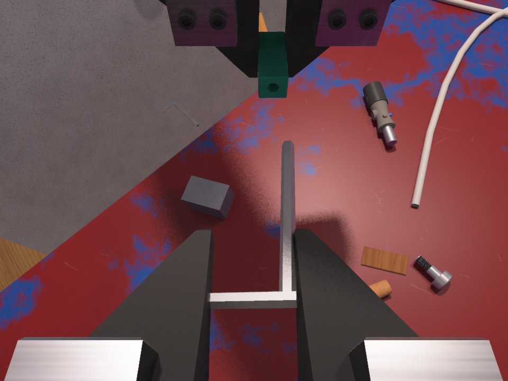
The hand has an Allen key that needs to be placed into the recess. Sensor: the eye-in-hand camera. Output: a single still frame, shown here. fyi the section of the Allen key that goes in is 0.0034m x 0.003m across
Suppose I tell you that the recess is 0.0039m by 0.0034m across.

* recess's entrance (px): (273, 88)
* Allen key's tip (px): (287, 144)
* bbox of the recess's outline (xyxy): [267, 84, 278, 92]
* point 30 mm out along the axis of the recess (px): (276, 163)
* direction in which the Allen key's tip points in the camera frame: [0.07, -0.73, 0.68]
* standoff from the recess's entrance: 23.8 mm
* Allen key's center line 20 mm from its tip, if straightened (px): (292, 206)
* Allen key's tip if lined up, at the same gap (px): (275, 146)
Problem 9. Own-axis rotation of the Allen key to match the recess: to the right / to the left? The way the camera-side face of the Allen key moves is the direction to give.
right
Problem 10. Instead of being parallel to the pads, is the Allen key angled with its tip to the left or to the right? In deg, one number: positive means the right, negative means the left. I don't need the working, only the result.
4
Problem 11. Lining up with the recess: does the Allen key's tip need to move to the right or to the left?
left
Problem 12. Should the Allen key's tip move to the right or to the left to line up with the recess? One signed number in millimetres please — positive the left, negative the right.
3.4
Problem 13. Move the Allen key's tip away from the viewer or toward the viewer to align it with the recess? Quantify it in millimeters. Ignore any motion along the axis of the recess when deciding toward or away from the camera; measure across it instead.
away, 0.4 mm
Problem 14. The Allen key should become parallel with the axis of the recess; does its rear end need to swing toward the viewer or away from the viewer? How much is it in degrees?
away, 9°
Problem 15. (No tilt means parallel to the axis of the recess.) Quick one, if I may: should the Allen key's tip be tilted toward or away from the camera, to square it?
Toward
